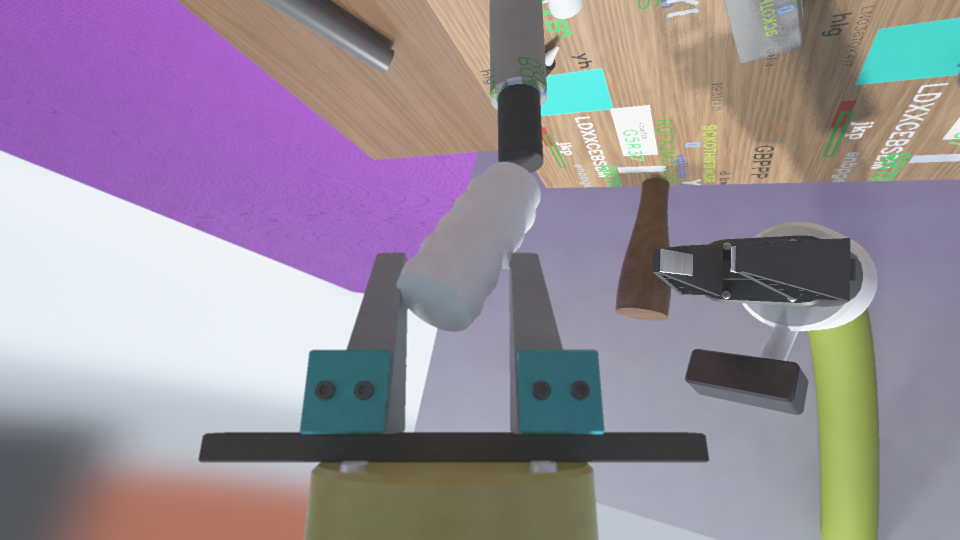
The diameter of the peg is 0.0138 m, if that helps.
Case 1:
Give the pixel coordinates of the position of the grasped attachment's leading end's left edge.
[483, 182]
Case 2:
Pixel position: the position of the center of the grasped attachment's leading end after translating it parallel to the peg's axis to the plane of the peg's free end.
[510, 160]
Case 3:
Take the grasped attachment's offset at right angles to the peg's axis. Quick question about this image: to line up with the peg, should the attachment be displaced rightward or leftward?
It should be displaced rightward.
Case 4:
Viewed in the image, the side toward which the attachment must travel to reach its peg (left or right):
Right
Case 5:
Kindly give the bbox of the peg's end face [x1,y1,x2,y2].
[498, 150, 543, 174]
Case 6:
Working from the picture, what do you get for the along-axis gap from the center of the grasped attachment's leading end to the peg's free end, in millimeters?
9.5 mm
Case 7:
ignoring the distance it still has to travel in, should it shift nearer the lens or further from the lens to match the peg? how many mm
further from the lens, 1.5 mm
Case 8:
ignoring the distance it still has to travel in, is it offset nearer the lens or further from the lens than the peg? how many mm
nearer the lens, 1.5 mm
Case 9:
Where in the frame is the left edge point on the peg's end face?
[498, 164]
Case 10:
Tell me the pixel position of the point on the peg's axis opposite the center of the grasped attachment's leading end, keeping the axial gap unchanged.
[521, 190]
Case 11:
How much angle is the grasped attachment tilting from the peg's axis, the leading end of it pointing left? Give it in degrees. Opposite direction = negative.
-23
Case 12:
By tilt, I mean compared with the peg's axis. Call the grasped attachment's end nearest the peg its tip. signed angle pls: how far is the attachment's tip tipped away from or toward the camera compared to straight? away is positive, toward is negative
+26°
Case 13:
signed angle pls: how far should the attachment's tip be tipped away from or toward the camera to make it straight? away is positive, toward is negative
-26°
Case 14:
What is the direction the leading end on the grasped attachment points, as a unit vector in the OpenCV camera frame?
[0.43, -0.67, 0.60]
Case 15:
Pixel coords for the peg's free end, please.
[520, 163]
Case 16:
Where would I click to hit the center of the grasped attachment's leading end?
[511, 188]
